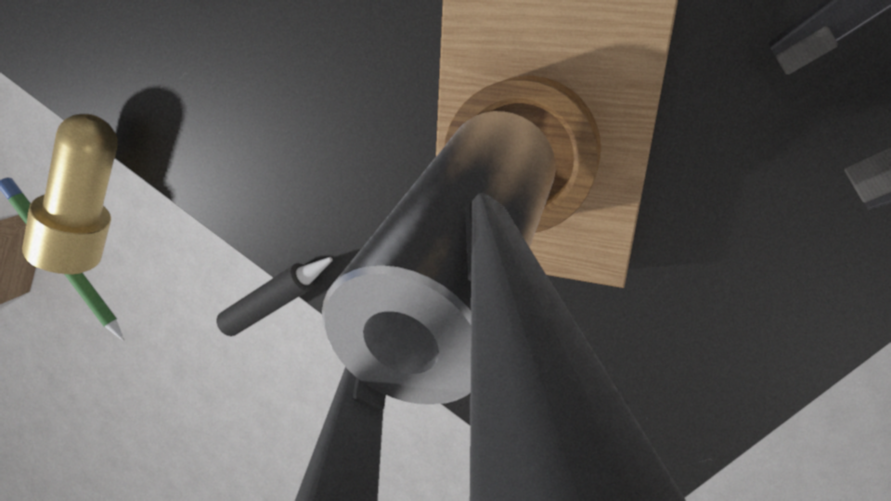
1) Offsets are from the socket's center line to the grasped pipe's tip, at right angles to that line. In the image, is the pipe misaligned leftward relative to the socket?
Yes
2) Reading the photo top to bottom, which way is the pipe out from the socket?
Toward the top
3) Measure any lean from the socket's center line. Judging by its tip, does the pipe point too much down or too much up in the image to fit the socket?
up
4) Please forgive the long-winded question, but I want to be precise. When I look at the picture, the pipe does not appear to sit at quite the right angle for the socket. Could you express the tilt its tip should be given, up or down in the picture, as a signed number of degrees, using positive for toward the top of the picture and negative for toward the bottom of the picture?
-12°
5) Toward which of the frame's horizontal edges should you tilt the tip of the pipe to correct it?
Toward the bottom edge
